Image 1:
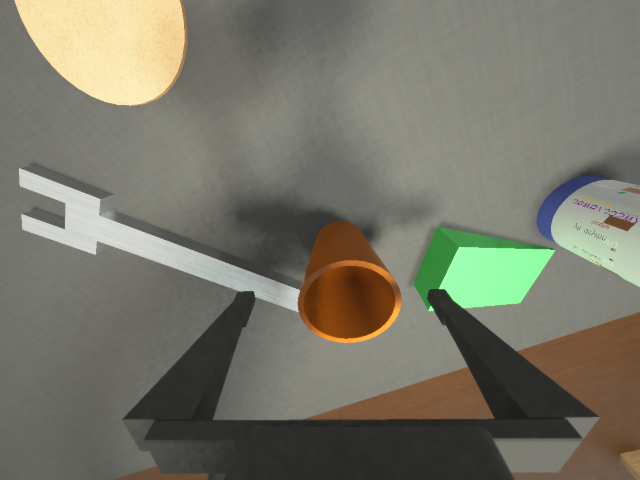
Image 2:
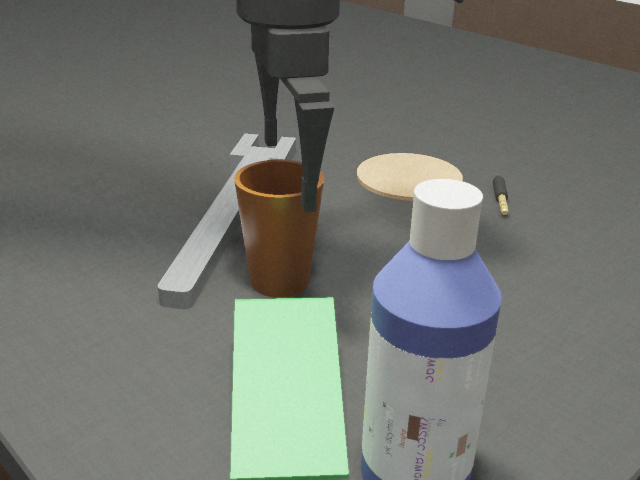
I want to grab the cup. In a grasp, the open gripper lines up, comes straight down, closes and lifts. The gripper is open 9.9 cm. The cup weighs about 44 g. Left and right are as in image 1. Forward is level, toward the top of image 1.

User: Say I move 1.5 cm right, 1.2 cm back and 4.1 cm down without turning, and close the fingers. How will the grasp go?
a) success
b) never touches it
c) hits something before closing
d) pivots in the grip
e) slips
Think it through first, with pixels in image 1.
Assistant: Open fingertips: (290, 274) and (423, 272)
Their height above the table: 4.2 cm
Way in: clear.
The fingers overlap it by 4.1 cm from their tips.
Width at the pads: 5.7 cm
Once gripped, the pads press on it head-on.
Weight: about 44 g
Center of mass: (343, 266), 0.5 cm horizontally from the middle of where it's gripped
The pads can hold that.
Answer: a
